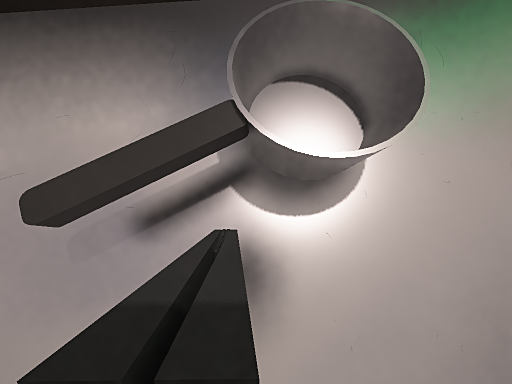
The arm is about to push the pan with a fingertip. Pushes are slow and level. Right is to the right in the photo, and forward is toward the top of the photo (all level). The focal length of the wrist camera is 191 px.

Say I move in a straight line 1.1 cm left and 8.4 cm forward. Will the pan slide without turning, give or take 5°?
No.
